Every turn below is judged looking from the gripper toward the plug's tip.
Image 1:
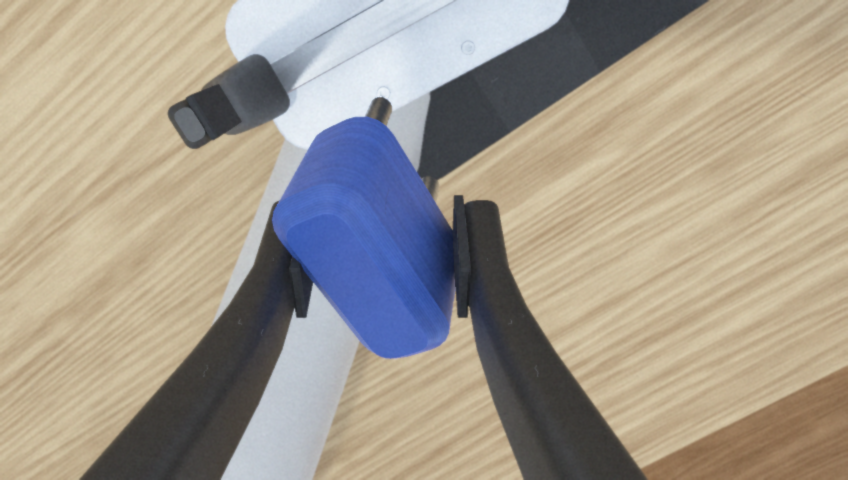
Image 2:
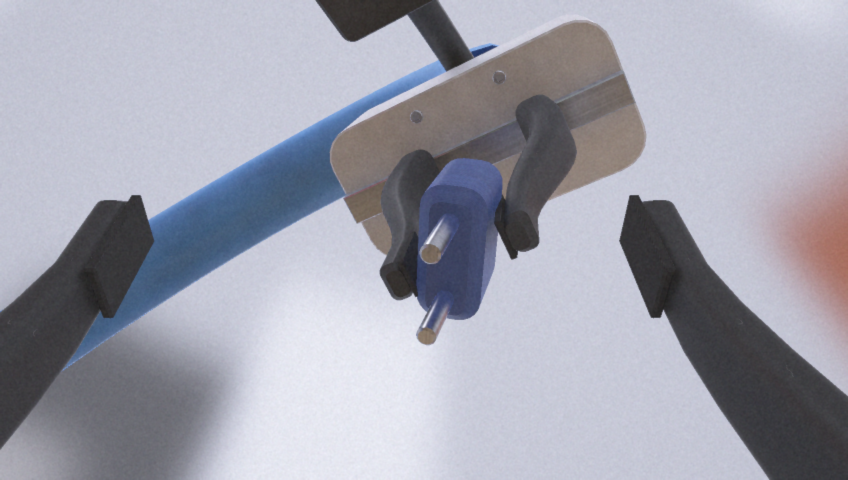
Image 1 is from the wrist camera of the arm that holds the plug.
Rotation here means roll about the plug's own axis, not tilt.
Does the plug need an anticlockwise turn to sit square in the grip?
no

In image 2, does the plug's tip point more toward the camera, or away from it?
toward

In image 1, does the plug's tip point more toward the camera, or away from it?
away
